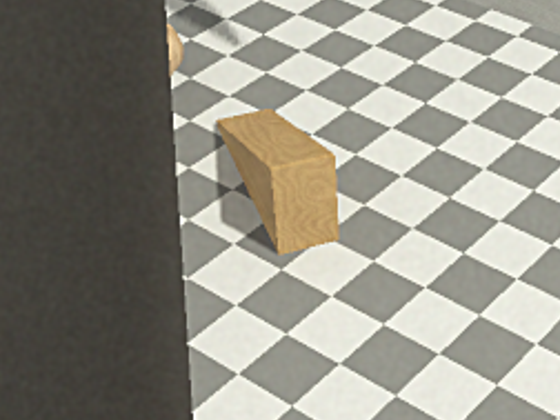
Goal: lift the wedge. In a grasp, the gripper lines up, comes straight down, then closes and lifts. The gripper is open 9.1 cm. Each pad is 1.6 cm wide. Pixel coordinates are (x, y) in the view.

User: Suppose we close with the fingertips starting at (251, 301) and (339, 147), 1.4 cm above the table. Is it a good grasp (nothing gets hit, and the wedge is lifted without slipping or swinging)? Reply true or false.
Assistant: false
